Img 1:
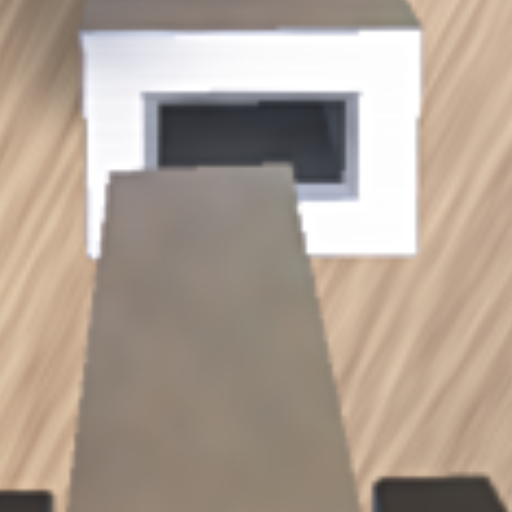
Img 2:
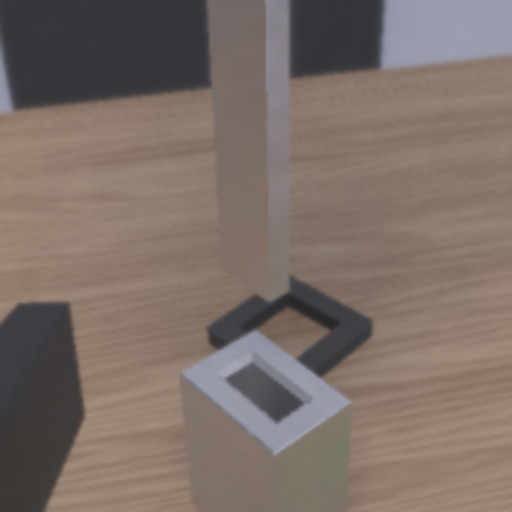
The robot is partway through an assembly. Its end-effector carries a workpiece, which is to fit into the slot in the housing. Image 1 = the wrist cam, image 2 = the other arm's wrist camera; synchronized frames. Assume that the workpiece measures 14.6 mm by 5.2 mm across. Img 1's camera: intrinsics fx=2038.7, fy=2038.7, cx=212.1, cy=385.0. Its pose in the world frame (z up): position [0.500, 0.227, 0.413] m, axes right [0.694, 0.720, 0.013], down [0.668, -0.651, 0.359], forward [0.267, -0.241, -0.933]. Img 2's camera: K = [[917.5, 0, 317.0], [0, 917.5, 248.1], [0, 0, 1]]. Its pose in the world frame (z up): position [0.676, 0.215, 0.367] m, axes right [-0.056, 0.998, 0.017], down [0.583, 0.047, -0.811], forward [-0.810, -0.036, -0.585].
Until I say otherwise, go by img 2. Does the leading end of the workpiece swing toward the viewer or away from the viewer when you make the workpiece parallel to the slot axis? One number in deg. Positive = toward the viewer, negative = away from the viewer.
0
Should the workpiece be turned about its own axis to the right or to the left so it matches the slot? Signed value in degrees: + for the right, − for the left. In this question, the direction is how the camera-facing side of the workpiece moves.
-1
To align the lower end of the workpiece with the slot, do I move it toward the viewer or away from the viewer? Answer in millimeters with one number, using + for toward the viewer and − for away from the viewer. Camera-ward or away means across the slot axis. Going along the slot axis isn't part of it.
5.1
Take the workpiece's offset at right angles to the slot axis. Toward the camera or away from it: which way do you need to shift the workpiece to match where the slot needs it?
Toward
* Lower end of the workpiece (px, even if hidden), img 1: [200, 196]
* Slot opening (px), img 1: [251, 147]
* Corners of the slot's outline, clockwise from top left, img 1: [156, 106], [346, 104], [345, 187], [158, 190]
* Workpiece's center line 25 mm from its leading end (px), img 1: [204, 294]
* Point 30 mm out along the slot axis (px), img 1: [263, 243]
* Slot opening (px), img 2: [264, 386]
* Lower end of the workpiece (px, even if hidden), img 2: [254, 282]
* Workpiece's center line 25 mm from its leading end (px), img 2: [251, 175]
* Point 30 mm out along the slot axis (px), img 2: [261, 272]
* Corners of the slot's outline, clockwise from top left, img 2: [223, 373], [252, 357], [305, 399], [277, 417]
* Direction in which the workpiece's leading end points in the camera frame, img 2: [-0.02, 0.81, 0.59]
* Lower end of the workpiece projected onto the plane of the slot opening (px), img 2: [257, 369]
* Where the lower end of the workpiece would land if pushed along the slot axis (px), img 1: [198, 125]
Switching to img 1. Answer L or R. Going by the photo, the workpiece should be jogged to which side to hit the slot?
R
